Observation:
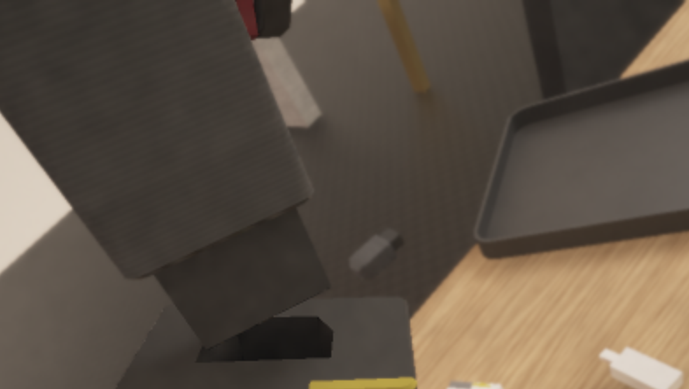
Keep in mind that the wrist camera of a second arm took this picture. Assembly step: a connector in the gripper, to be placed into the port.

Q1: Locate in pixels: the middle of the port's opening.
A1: (269,337)
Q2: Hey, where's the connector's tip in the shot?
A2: (262,303)
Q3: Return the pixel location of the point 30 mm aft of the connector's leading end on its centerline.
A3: (129,71)
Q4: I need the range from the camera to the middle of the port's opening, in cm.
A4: 8.4 cm
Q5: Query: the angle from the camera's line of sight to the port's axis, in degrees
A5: 59°
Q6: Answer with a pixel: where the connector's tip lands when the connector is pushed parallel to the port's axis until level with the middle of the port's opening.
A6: (269,337)
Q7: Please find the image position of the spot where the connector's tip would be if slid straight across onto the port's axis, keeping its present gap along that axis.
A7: (262,304)
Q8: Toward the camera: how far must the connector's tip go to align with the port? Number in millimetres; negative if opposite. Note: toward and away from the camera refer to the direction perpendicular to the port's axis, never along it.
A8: 0.1
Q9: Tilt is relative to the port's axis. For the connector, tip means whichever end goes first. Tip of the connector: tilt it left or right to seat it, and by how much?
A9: Left by 16°
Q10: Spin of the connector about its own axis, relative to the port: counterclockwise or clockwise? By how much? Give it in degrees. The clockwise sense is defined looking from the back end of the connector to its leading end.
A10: counterclockwise, 23°
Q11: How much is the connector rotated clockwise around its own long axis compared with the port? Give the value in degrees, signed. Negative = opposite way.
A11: -23
